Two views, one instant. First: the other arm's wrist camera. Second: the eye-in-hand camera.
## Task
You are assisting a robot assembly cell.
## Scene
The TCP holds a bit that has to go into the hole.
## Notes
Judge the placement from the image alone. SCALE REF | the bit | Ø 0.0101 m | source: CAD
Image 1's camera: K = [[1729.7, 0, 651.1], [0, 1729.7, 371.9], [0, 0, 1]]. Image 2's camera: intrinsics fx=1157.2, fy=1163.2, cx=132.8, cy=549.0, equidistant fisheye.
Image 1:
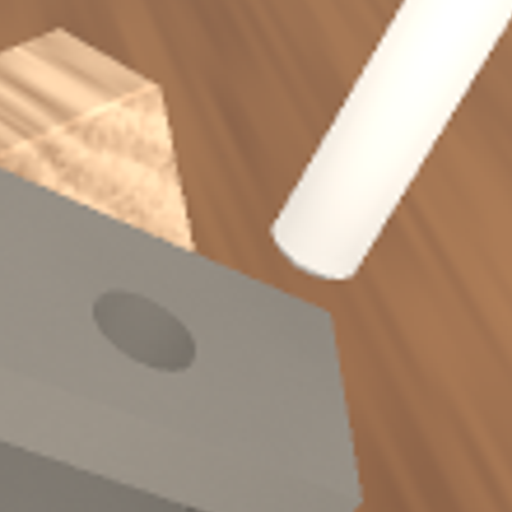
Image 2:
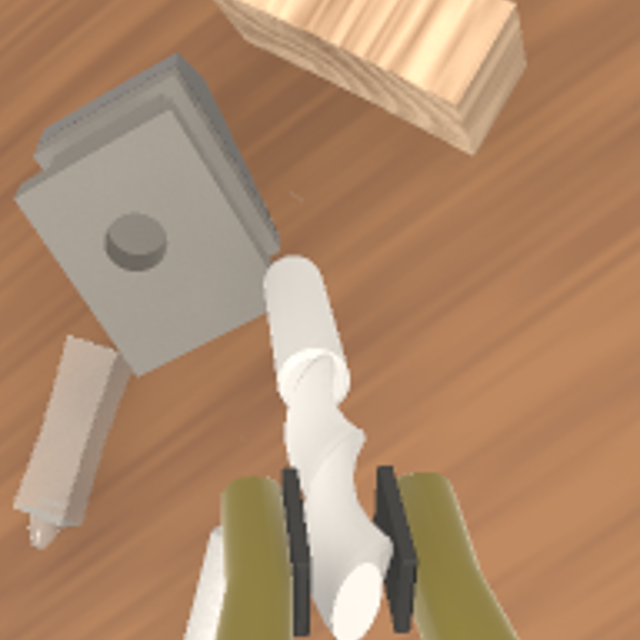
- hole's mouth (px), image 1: [145, 330]
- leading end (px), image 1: [310, 256]
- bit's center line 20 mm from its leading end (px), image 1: [397, 110]
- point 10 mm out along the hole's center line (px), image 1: [197, 255]
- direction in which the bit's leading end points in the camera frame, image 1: [-0.54, 0.75, 0.38]
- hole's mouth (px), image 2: [135, 242]
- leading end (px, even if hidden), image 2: [292, 282]
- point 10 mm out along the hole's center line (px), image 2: [132, 265]
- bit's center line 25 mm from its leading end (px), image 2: [304, 336]
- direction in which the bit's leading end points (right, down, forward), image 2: [0.05, -0.54, 0.84]
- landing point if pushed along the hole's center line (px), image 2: [291, 273]
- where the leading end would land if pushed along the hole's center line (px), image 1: [292, 279]
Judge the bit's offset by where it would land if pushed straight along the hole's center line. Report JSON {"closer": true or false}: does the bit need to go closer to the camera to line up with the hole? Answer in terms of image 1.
{"closer": true}
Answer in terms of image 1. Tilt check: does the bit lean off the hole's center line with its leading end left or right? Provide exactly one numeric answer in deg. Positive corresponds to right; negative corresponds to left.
4.7
